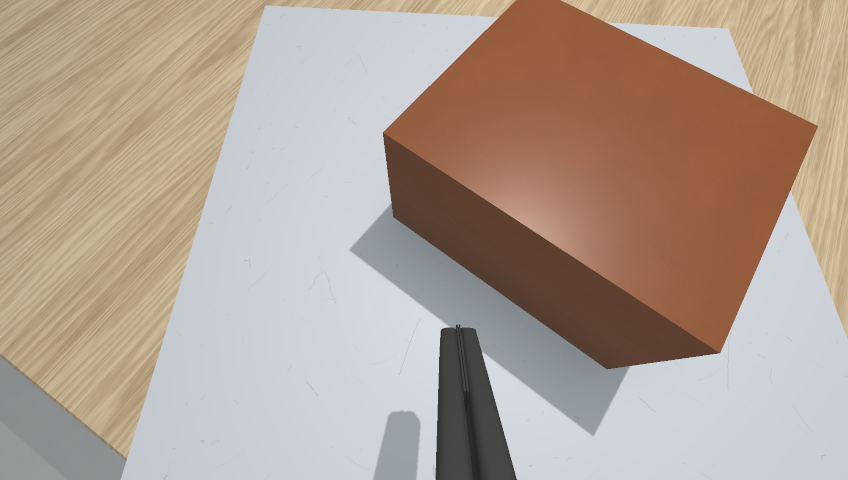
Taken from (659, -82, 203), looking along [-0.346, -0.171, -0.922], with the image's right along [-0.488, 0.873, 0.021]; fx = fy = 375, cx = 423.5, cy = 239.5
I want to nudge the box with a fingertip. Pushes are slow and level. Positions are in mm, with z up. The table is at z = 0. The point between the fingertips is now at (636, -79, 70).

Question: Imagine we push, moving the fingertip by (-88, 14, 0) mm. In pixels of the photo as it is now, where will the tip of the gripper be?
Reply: (580, 169)

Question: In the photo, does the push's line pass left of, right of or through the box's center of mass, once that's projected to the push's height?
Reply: Through it

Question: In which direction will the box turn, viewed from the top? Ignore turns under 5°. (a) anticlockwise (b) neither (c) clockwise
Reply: b

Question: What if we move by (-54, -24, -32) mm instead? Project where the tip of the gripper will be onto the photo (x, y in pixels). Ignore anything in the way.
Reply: (456, 224)
